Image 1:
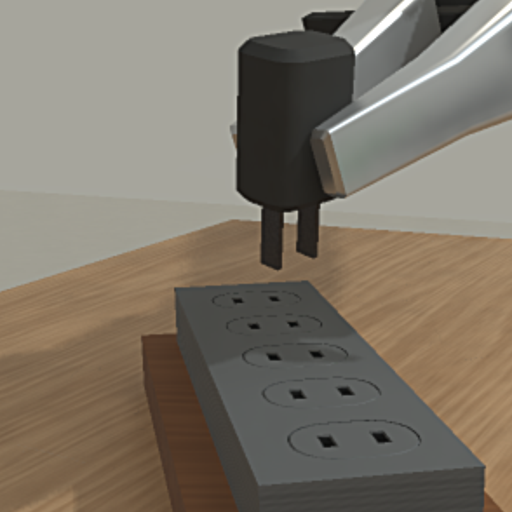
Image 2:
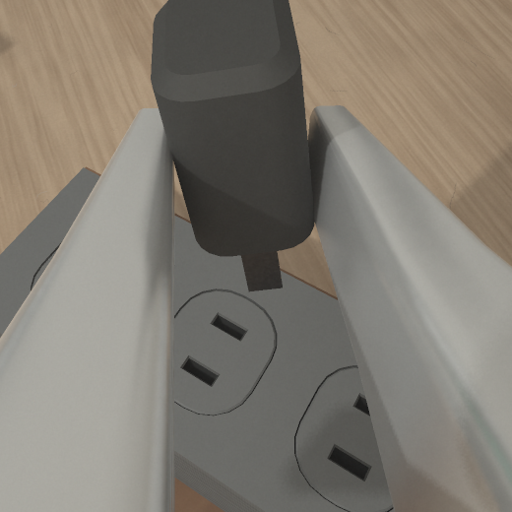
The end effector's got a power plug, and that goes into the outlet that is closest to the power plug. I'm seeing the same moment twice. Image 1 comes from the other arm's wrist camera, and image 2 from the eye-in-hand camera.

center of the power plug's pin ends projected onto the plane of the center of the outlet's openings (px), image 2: (253, 338)
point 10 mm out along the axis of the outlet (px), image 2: (215, 328)

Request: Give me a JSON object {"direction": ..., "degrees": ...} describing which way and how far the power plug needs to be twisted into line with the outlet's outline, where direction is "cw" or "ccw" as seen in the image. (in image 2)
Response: {"direction": "cw", "degrees": 34}

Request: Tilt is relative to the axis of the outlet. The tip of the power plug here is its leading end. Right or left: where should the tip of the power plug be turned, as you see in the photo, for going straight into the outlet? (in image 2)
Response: left

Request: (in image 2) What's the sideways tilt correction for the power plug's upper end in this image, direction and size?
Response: Right, 10°
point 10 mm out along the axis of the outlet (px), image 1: (321, 355)

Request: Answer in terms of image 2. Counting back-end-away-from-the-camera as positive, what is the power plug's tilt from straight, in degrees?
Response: 4 degrees

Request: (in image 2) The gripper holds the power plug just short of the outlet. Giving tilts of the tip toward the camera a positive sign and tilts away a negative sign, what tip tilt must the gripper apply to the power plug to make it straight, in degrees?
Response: -4°
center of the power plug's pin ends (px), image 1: (289, 261)
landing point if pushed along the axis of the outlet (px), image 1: (291, 387)
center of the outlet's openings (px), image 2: (214, 348)
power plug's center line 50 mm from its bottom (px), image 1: (296, 59)
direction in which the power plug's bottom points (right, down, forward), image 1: [-0.04, 0.87, 0.49]
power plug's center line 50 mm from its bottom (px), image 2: (224, 50)

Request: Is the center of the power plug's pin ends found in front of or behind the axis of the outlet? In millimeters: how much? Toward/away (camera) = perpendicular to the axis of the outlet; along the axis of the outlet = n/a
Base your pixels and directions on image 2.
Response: behind, 3.3 mm

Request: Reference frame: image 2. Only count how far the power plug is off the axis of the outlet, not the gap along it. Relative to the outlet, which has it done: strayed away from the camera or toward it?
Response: away
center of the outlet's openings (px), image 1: (321, 392)
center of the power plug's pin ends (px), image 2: (262, 260)

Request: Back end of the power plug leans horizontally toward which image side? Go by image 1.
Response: Right

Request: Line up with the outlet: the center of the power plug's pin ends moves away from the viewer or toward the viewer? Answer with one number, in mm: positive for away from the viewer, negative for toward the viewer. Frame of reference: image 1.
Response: -4.7

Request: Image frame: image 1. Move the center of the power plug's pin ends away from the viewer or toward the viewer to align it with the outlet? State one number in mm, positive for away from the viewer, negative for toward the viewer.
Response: -4.7
